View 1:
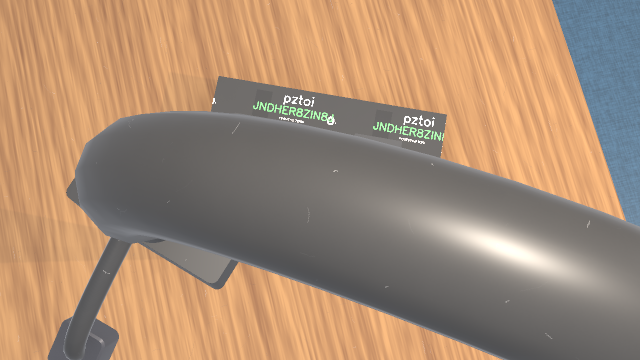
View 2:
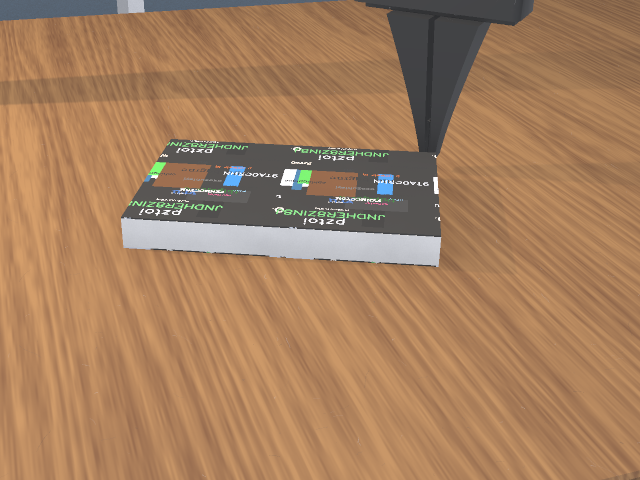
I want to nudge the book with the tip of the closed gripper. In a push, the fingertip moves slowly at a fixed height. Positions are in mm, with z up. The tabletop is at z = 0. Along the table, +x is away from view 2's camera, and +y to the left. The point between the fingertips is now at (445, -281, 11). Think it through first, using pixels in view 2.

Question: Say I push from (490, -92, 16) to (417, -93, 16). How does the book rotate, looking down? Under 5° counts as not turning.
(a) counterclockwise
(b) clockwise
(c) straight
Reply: Center of mass: (291, 196)
Path: (192, 125) to (180, 159)
Looking along the push, its line passes 84 mm right of the center of mass.
Pushing on the right turns it counterclockwise.
Answer: a
